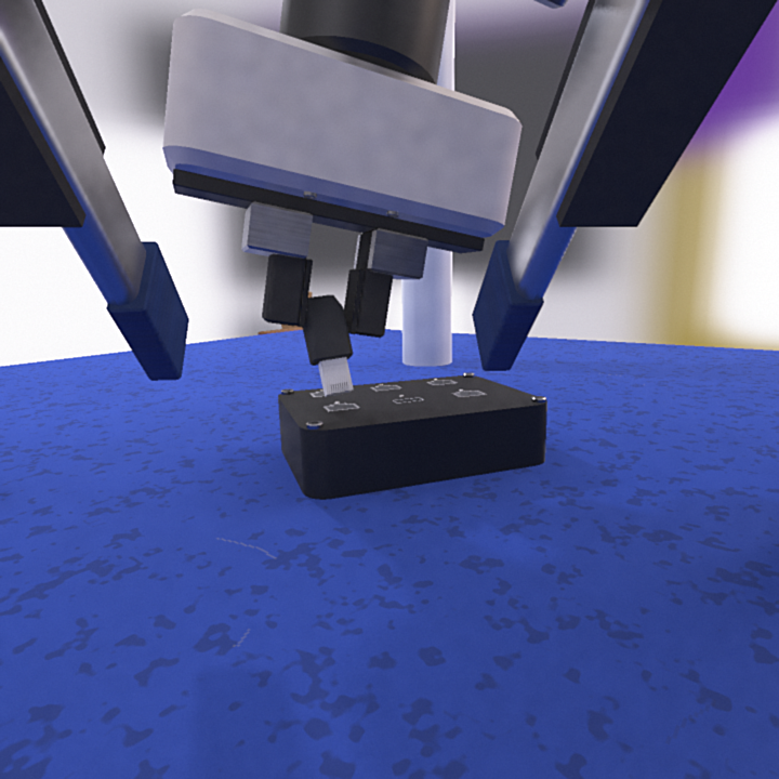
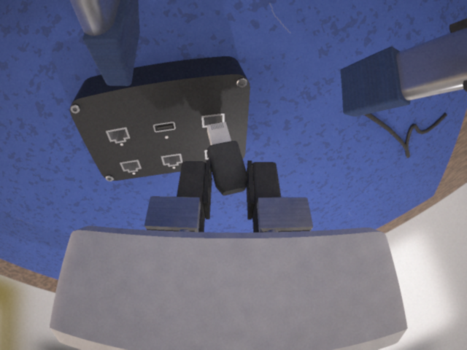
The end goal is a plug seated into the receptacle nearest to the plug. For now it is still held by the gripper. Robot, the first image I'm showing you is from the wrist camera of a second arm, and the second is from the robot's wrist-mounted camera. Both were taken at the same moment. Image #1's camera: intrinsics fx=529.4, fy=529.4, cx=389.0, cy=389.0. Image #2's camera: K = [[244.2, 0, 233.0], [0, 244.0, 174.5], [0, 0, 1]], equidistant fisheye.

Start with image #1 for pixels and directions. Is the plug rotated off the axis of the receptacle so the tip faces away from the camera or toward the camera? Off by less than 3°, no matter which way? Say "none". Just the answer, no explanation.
toward
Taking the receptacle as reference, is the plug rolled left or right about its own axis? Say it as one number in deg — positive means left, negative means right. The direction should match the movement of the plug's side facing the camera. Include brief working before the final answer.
Across its tip, its midline runs from x=326, y=395 to x=351, y=391
Matched to the receptacle, that would run from x=326, y=395 to x=351, y=391
So it's rolled about 0°
Answer: 0
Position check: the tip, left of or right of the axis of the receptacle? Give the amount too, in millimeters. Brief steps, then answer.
Tip at x=339, y=393, receptacle at x=341, y=407
Gap along the axis ≈ 6.5 mm
Pushed straight in, it lands at x=339, y=407
Its miss has a component of 1.9 px left
Scale that way ≈ 2.28 px/mm
Offset = 1.9 / 2.28 = 0.8 mm
Answer: left, 0.8 mm
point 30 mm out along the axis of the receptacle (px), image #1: x=338, y=339
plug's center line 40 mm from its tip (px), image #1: x=320, y=305
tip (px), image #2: x=216, y=126
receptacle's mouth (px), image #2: x=213, y=120
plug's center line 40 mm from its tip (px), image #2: x=232, y=186
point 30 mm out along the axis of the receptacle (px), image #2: x=220, y=153
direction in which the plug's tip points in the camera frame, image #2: [-0.26, -0.92, 0.30]
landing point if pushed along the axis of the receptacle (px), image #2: x=214, y=119
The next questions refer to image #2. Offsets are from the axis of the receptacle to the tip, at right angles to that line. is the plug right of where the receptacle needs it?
yes
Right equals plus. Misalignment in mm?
1.0 mm
